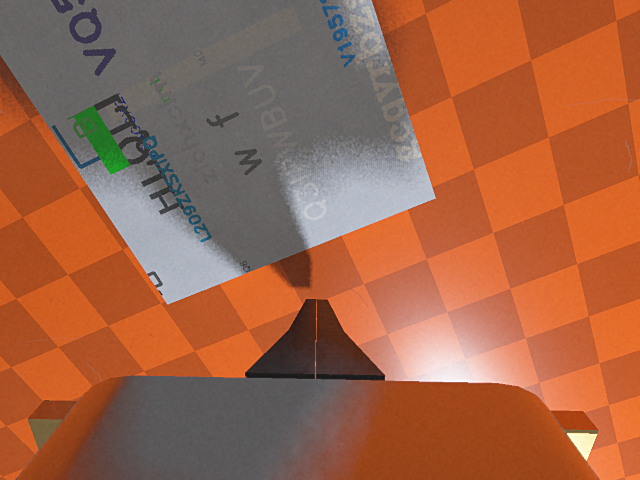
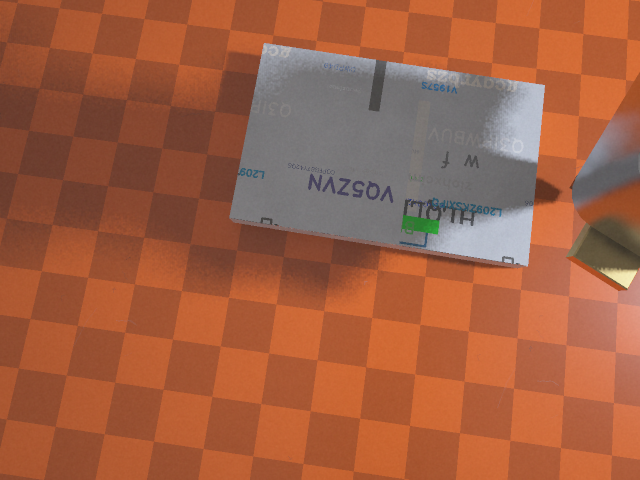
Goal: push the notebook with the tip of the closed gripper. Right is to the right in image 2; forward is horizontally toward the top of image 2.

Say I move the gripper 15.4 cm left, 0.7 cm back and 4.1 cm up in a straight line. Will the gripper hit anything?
No.
